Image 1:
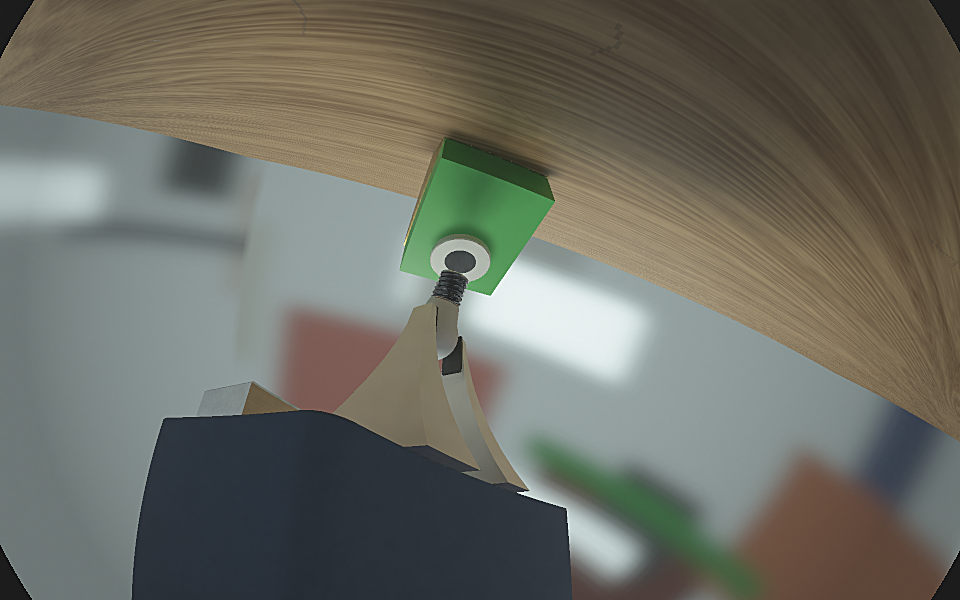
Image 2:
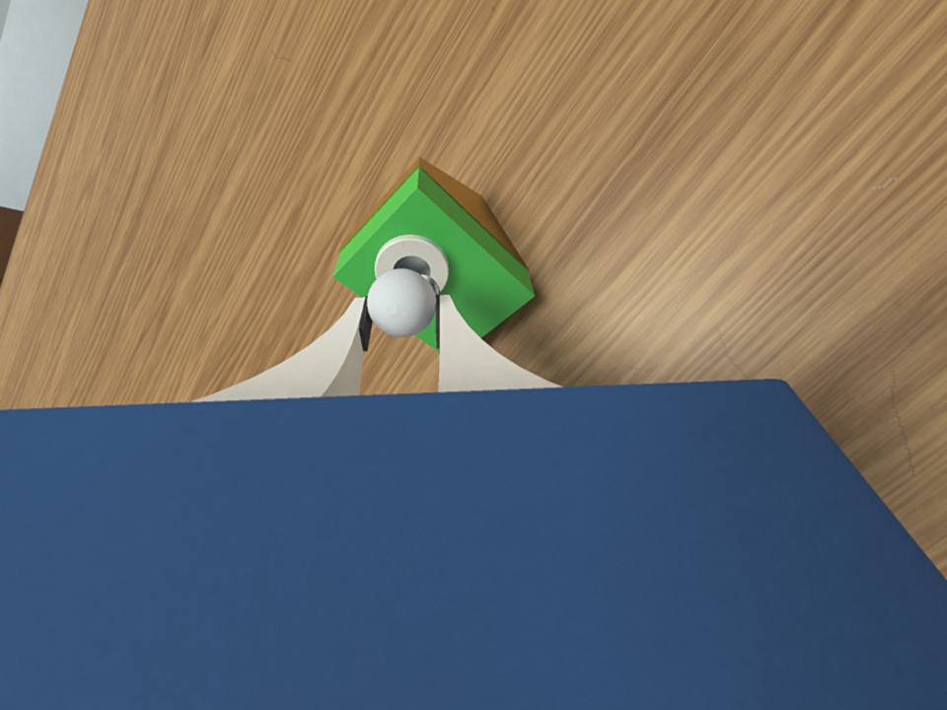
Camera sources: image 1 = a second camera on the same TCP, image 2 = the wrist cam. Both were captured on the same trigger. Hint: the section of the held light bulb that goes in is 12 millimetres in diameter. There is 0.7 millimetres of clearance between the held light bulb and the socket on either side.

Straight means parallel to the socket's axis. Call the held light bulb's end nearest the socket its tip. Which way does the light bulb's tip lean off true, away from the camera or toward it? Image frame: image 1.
Toward
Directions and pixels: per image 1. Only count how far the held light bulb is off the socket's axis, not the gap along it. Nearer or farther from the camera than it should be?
nearer
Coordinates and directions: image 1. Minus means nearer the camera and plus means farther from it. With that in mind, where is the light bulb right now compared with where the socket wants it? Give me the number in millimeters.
-3.9 mm
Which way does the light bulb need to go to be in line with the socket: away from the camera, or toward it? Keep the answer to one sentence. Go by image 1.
It needs to go away from the camera.
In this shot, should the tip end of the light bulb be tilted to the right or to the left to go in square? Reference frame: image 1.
It should be tilted to the left.
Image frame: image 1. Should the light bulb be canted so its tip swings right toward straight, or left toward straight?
Left
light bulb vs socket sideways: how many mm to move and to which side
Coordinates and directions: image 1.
1.7 mm, right
